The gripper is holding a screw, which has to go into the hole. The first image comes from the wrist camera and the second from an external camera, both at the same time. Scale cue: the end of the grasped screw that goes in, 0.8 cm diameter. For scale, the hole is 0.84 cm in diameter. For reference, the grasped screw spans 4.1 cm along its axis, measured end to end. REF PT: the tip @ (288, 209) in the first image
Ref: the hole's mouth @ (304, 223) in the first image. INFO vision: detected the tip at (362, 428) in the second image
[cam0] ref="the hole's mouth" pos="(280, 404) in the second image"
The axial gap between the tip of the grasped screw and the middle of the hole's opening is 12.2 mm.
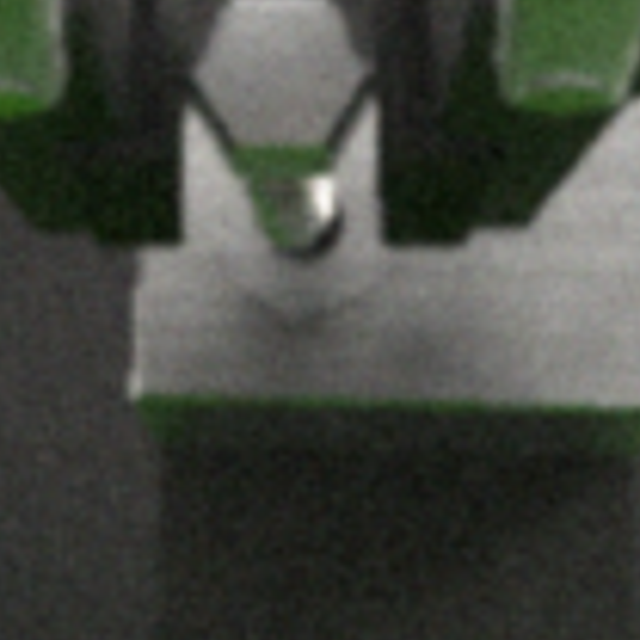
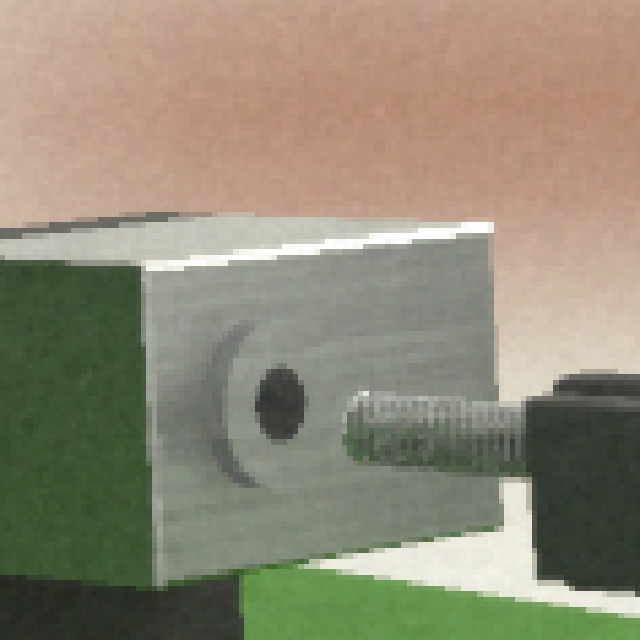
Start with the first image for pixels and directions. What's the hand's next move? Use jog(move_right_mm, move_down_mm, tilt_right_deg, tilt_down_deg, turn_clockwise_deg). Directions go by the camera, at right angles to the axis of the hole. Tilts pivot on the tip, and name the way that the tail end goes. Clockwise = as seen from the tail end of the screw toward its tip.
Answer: jog(1.6, -1.7, 1, -1, 0)
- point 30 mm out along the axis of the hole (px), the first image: (306, 137)
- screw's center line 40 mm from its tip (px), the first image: (280, 78)
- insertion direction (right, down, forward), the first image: [0.03, 0.11, 0.99]
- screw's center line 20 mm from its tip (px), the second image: (516, 442)
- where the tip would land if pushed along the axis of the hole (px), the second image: (272, 421)
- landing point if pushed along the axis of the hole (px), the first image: (289, 240)
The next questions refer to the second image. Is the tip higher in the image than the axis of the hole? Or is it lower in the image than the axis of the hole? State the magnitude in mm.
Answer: lower, 2.0 mm
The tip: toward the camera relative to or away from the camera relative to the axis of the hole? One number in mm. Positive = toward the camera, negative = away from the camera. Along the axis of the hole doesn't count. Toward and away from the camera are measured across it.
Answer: +1.3
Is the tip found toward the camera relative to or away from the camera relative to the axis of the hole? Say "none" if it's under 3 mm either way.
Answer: none
